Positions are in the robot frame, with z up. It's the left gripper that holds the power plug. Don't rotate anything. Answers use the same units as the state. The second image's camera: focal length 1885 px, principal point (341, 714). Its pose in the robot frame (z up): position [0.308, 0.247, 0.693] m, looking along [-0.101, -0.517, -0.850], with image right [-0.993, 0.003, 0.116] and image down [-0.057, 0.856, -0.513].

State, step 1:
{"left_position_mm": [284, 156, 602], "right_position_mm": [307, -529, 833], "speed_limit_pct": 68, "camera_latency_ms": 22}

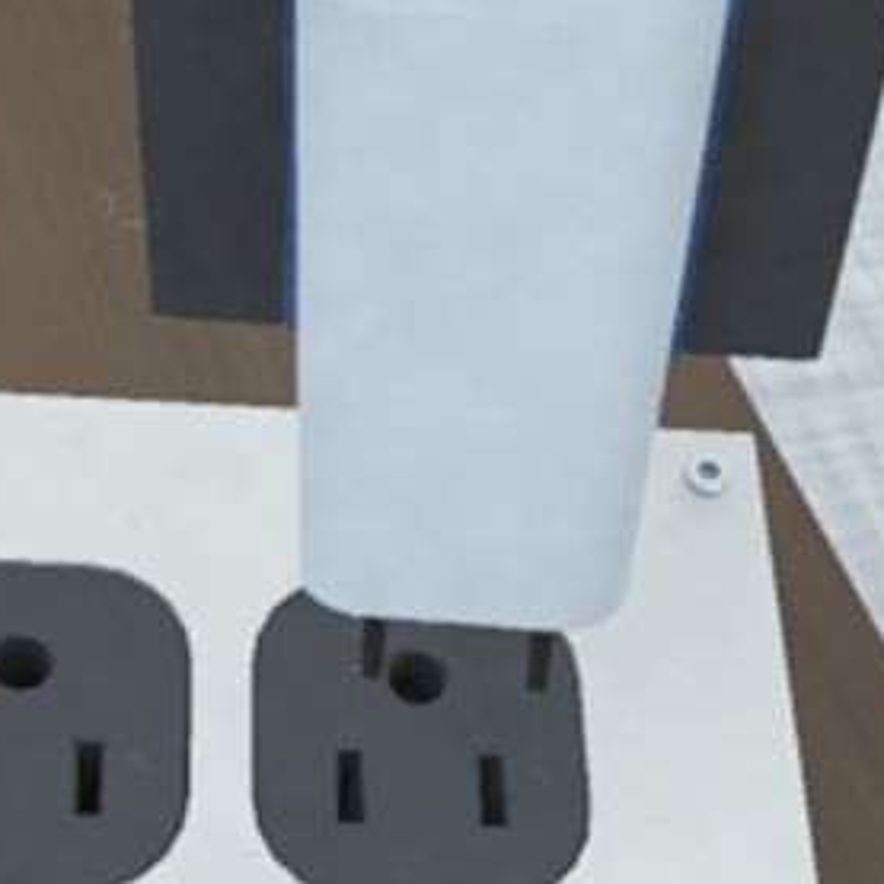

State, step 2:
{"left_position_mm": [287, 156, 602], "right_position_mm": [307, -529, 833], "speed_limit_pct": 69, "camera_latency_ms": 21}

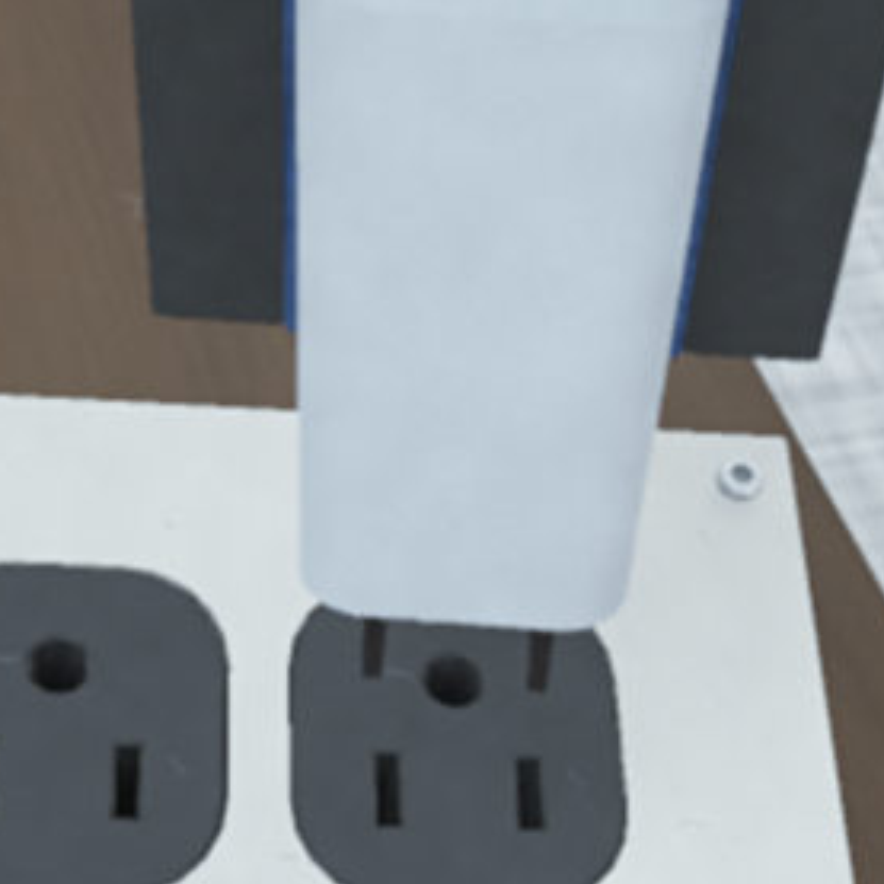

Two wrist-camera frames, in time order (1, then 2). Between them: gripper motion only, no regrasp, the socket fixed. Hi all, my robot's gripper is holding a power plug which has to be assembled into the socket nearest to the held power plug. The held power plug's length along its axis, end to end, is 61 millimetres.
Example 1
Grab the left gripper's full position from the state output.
[287, 156, 602]

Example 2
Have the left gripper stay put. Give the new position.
[287, 156, 602]

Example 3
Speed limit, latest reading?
69%
